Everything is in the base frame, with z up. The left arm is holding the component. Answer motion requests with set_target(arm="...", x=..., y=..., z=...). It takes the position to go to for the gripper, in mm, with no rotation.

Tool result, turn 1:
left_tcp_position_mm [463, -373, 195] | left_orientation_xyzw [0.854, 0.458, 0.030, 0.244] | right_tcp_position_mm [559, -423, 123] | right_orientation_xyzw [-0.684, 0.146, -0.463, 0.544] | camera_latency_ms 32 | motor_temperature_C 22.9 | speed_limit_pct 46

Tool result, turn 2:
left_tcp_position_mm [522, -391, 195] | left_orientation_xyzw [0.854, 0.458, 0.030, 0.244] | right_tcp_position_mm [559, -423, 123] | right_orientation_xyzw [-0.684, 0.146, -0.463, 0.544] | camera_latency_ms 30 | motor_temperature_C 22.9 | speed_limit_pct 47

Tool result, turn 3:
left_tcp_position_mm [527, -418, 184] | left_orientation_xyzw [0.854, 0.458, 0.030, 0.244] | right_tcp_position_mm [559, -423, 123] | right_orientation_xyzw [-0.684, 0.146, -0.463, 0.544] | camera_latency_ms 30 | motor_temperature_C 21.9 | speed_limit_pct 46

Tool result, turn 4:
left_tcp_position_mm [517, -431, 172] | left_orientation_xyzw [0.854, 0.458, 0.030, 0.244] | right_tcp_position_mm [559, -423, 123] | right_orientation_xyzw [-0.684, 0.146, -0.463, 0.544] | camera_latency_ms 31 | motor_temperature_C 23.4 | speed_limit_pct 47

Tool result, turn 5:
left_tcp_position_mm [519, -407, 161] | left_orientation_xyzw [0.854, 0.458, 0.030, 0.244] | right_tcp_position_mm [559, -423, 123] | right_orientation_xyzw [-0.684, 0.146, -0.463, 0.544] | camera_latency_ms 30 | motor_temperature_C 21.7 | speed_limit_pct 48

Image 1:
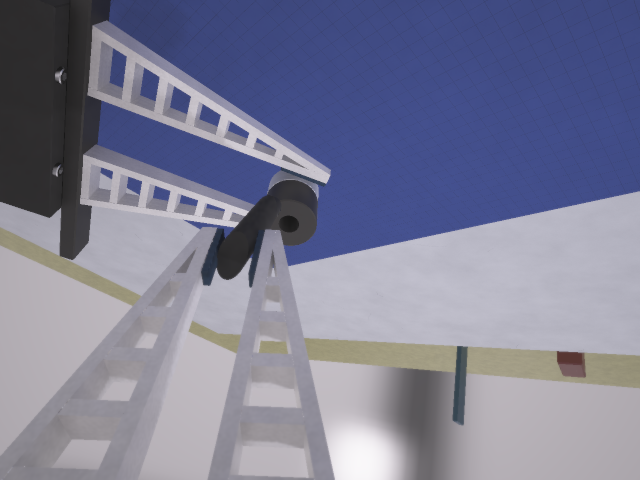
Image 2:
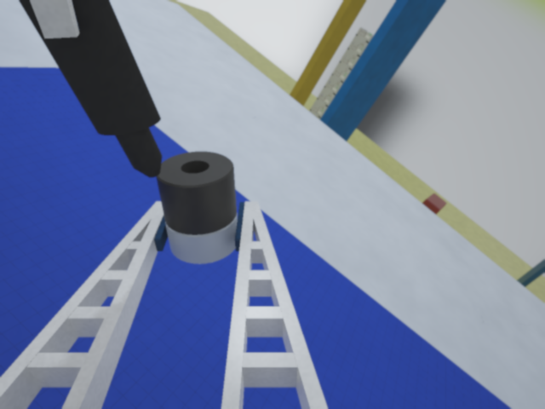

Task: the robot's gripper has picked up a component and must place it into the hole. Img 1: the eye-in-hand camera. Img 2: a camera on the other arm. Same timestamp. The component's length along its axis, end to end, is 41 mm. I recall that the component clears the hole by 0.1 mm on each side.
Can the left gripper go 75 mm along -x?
set_target(arm="left", x=444, y=-407, z=161)
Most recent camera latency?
30 ms
